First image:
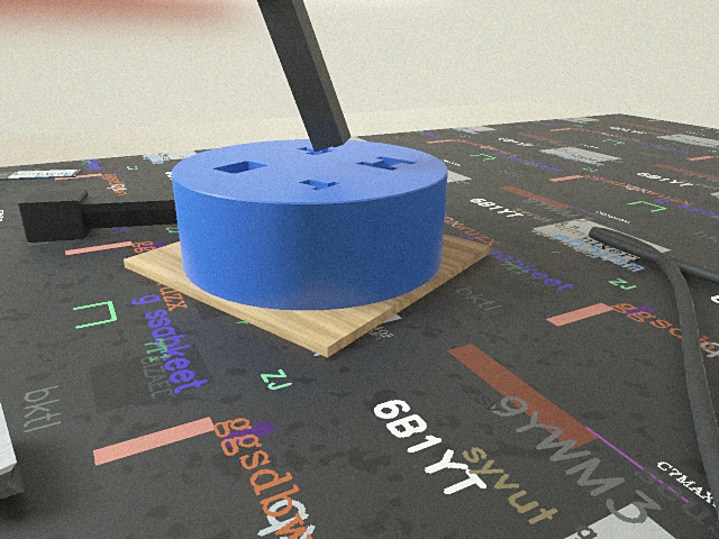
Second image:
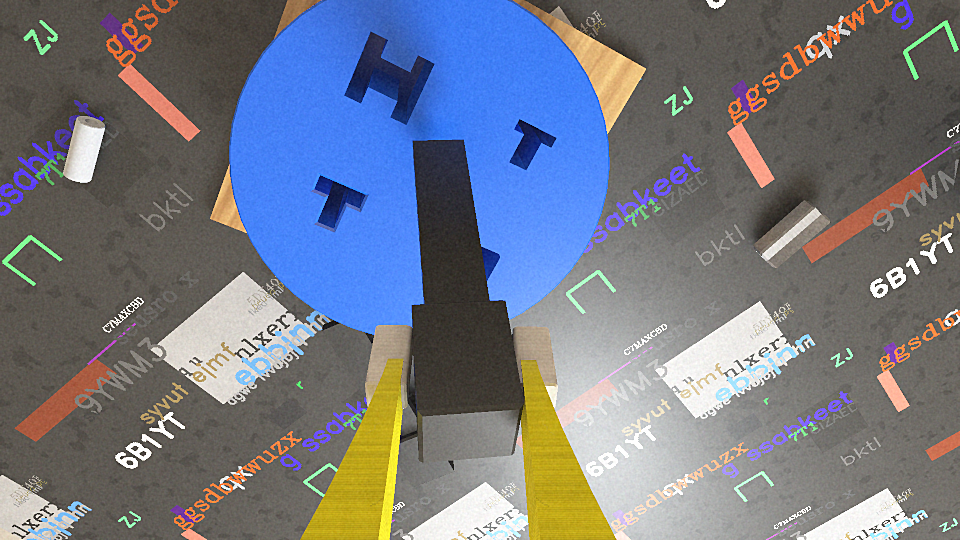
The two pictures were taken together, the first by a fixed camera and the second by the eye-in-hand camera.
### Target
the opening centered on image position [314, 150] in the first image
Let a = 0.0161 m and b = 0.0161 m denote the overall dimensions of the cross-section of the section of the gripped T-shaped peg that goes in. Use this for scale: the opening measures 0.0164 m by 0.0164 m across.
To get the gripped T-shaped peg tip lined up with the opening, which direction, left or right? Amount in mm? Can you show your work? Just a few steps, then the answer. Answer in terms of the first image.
Tip at [331, 145], opening at [314, 150]
Gap along the axis ≈ 9.9 mm
Pushed straight in, it lands at [332, 167]
Its miss has a component of 17.6 px right
Scale that way ≈ 2.0 px/mm
Offset = 17.6 / 2.0 = 8.8 mm
Answer: left, 8.8 mm
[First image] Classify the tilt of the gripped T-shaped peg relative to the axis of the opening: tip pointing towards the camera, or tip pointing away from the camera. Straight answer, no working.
towards
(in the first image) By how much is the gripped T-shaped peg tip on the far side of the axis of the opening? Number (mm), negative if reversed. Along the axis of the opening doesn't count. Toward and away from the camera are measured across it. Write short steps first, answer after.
The first image: tip at [331, 145], opening at [314, 150]
The second image: tip at [438, 160], opening at [333, 206]
Let g be the gap along the axis, d the offset away from the first image's camera, and s the offset to the right in the first image
s ≈ 8.8 mm
In the first image it looks 1.8 mm out along the axis: 0.98 g + 0.2 d = 1.8
In the second image it looks 27.1 mm across the axis (right is positive): -0.82 d - 0.58 s = 27.1
Solving: g = 9.9 mm, d = -39.3 mm
Answer: -39.3
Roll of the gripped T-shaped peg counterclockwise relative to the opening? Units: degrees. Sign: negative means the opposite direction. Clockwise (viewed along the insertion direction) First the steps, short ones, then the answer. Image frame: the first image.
Across its tip, its midline runs from [316, 151] to [347, 140]
Matched to the opening, that would run from [319, 148] to [344, 143]
So it's rolled about 26° counterclockwise
Answer: 26
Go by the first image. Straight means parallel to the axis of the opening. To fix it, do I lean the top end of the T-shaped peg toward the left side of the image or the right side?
Right side
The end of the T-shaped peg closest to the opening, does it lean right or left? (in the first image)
It leans right.
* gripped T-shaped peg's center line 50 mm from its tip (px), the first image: [291, 35]
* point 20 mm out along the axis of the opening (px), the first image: [313, 111]
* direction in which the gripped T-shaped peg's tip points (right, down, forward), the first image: [0.33, 0.88, 0.34]
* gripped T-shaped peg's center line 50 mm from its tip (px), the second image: [451, 274]
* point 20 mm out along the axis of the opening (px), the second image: [327, 229]
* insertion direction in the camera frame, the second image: [-0.09, -0.46, 0.88]
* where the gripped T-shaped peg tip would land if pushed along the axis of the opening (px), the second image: [437, 151]
